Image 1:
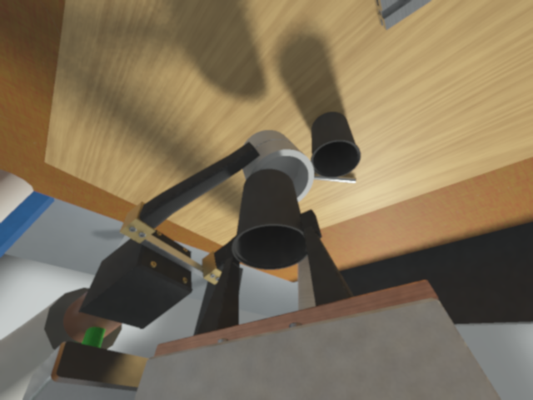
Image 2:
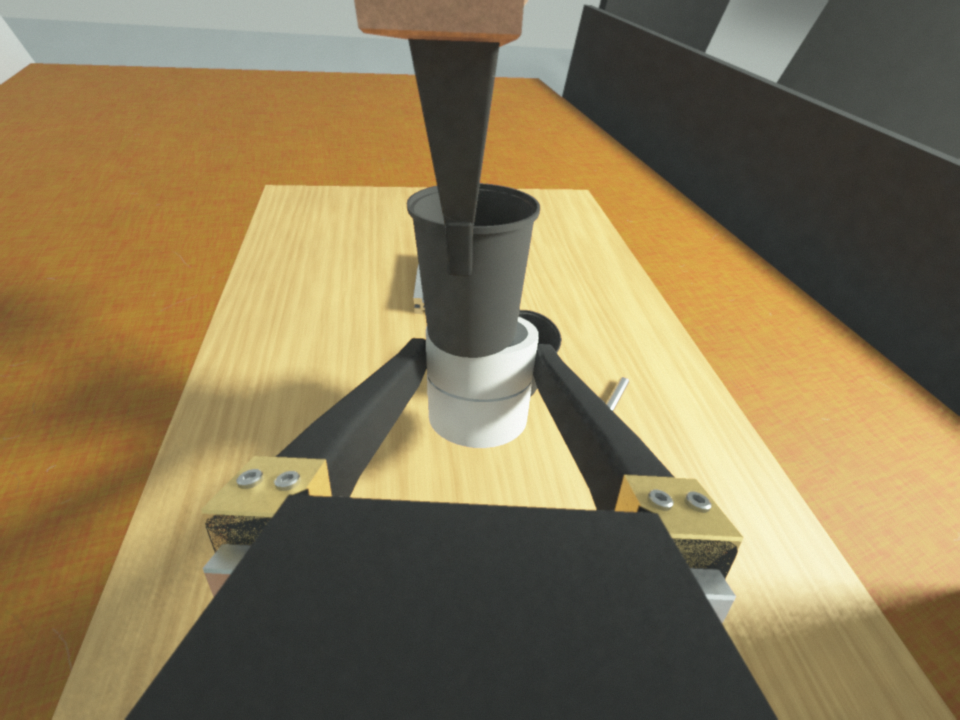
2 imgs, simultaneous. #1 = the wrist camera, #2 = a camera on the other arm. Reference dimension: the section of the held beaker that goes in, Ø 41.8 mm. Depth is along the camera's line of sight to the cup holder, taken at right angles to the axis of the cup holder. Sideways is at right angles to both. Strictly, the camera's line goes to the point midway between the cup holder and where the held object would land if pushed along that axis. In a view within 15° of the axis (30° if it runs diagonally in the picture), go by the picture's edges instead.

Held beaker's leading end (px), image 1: (268, 190)
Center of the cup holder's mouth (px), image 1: (282, 182)
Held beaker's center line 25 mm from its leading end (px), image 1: (269, 212)
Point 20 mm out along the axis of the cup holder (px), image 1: (290, 195)
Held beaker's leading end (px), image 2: (471, 328)
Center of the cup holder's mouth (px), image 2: (482, 329)
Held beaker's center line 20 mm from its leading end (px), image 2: (472, 291)
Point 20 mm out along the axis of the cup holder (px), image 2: (483, 291)
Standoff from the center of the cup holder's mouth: 5.3 mm
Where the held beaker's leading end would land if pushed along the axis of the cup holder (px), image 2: (471, 338)
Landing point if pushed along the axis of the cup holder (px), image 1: (267, 187)

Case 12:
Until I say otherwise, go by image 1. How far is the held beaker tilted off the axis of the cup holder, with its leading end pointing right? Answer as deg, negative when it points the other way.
14.3

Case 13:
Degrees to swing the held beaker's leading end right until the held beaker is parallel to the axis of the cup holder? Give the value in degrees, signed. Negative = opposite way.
-14.3

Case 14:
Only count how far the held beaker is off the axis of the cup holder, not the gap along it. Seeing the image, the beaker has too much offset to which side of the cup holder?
The left

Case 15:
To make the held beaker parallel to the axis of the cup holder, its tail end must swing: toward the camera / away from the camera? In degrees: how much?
Toward, 1.3 degrees

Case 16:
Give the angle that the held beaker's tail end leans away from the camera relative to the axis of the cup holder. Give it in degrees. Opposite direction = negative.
1.3
